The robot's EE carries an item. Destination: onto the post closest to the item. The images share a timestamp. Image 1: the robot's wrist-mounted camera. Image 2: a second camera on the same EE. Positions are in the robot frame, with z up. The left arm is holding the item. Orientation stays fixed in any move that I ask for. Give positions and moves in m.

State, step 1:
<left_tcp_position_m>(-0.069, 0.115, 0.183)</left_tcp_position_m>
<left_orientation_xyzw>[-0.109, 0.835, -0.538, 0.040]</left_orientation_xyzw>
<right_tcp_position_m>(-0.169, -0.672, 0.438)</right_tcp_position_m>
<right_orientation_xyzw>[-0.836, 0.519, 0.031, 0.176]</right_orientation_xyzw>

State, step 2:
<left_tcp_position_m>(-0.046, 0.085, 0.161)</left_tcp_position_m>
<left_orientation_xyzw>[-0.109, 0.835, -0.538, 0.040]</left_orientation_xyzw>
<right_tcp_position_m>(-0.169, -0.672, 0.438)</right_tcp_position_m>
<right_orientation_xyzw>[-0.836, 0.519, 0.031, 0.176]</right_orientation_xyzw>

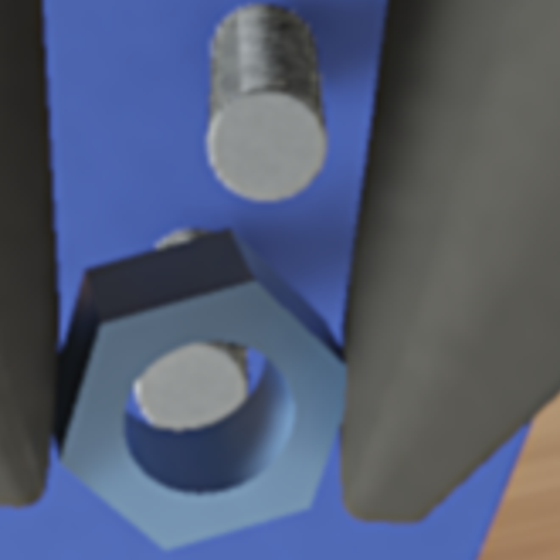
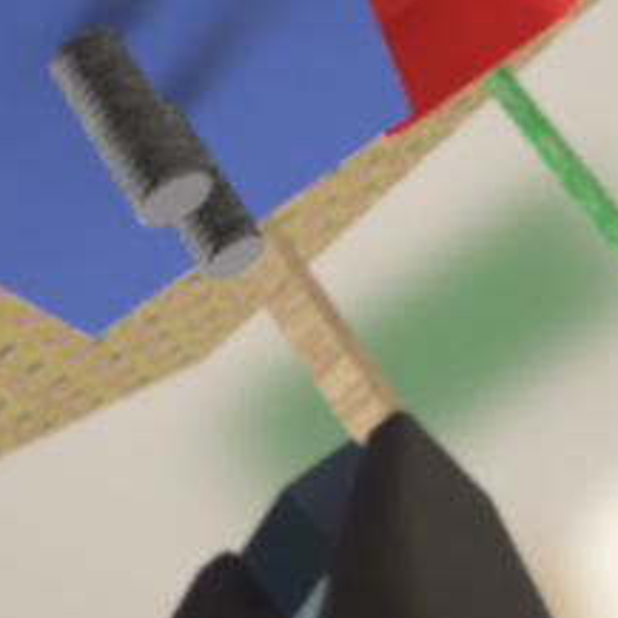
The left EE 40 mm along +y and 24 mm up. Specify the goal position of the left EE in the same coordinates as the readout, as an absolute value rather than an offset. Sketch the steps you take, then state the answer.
Now at (-0.046, 0.085, 0.161)
Move by (0.000, 0.040, 0.024)
x: -0.046 + 0.000 = -0.046
y: 0.085 + 0.040 = 0.125
z: 0.161 + 0.024 = 0.185
Answer: (-0.046, 0.125, 0.185)
